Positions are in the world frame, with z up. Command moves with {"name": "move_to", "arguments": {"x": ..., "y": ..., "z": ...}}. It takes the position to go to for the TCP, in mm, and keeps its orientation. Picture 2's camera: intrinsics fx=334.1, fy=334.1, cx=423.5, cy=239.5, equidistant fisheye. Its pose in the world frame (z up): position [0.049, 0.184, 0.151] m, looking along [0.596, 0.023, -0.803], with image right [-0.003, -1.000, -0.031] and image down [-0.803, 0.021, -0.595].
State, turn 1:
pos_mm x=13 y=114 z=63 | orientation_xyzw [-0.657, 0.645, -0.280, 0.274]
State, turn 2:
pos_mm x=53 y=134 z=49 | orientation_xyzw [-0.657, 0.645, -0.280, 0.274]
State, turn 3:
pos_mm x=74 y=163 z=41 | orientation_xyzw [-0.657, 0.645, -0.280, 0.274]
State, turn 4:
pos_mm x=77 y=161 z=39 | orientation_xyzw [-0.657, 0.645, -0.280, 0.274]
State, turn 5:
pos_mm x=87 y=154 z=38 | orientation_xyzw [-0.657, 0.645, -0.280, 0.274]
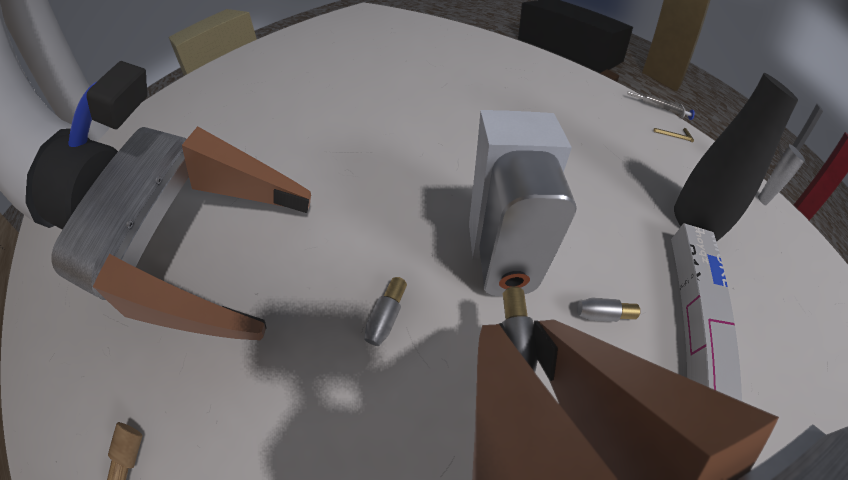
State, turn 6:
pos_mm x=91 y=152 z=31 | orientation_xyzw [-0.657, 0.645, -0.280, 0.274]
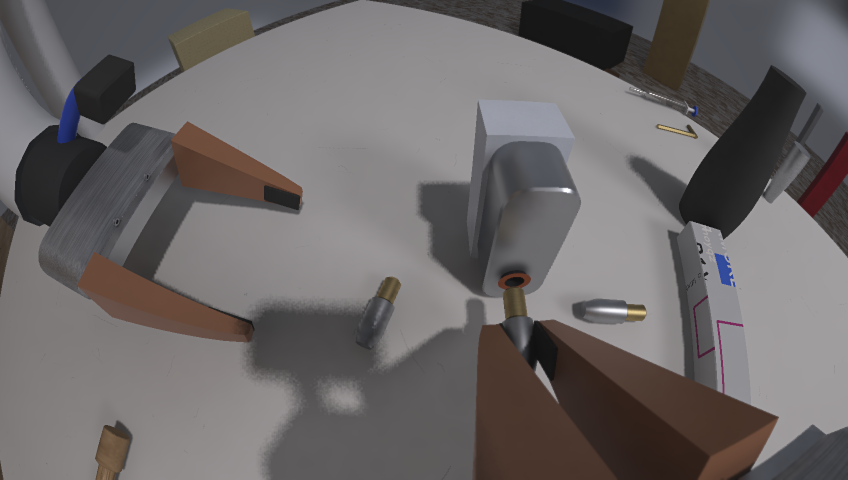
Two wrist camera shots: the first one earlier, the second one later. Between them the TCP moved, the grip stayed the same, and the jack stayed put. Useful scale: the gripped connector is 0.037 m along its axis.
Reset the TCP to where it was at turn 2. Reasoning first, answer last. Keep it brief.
Now at x=91 y=152 z=31
Move by x=-38 y=-18 z=18
x: 91 - 38 = 53
y: 152 - 18 = 134
z: 31 + 18 = 49
Answer: {"name": "move_to", "arguments": {"x": 53, "y": 134, "z": 49}}
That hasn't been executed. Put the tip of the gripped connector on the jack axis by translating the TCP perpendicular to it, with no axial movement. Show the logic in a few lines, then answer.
Now at x=91 y=152 z=31
Move by x=0 y=-4 z=-10
x: 91 + 0 = 91
y: 152 - 4 = 148
z: 31 - 10 = 21
Answer: {"name": "move_to", "arguments": {"x": 91, "y": 148, "z": 21}}
